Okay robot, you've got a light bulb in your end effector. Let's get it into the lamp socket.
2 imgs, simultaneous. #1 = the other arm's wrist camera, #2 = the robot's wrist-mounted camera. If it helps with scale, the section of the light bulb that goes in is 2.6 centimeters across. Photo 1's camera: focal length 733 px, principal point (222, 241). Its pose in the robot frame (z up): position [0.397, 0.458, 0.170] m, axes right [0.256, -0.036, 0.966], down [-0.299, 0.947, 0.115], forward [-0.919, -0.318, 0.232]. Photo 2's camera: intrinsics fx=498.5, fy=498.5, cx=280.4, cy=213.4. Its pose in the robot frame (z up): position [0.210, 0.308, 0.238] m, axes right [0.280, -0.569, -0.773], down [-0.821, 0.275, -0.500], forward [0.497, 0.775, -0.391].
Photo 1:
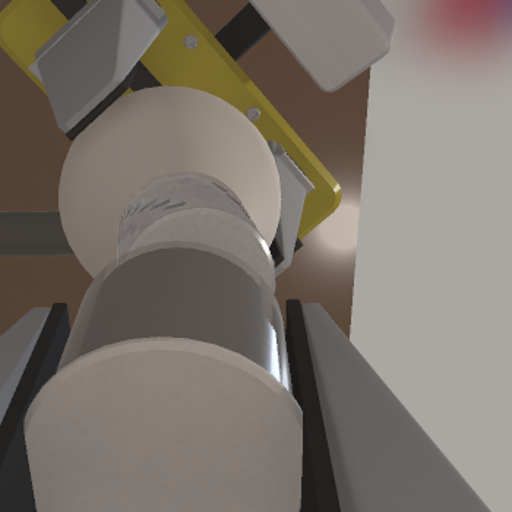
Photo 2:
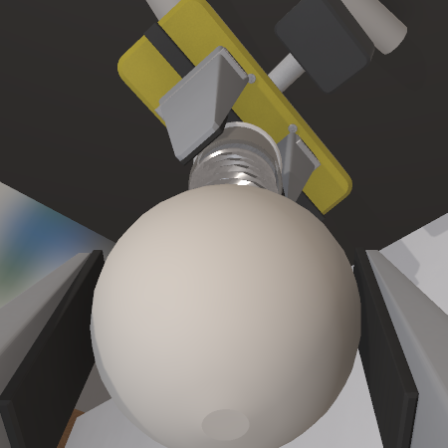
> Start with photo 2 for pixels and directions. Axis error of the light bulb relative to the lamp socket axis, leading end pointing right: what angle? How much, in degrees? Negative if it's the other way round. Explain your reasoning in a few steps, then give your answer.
Leading end at (234, 186)
50 mm back along its center line: (230, 292)
If it were straight, that would be at (226, 252)
The difference has a component of 2.1 px right
At about 4.91 px/mm, that's 2.1 / 4.91 = 0.4 mm
Its rear end leans asin(0.4 / 50) = 0° that way
Answer: 0

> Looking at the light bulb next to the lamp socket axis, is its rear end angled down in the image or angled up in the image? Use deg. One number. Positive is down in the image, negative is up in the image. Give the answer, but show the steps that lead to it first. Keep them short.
Leading end at (234, 186)
50 mm back along its center line: (230, 292)
If it were straight, that would be at (226, 252)
The difference has a component of 42.2 px down in the image
At about 4.46 px/mm, that's 42.2 / 4.46 = 9.5 mm
Its rear end leans asin(9.5 / 50) = 11° that way, so its leading end points up in the image
Answer: 11

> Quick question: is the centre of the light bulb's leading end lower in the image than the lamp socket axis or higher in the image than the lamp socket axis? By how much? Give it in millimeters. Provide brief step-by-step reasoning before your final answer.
Leading end at (234, 186), lamp socket at (235, 186)
Gap along the axis ≈ 11.5 mm
Pushed straight in, it lands at (235, 176)
Its miss has a component of 9.4 px up in the image
Scale that way ≈ 3.04 px/mm
Offset = 9.4 / 3.04 = 3.1 mm
Answer: 3.1 mm higher
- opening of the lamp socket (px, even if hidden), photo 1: (180, 333)
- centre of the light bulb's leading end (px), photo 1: (199, 284)
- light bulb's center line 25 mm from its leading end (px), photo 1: (184, 238)
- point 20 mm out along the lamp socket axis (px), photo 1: (187, 271)
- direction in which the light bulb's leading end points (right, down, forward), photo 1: [0.15, 0.30, -0.94]
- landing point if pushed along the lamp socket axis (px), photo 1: (196, 321)

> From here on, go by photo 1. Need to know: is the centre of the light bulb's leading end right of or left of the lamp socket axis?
right

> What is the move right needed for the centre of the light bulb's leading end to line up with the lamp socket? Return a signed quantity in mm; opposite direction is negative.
-2.2

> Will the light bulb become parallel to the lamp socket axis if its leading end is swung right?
no

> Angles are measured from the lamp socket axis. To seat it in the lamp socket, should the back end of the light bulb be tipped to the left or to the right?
right
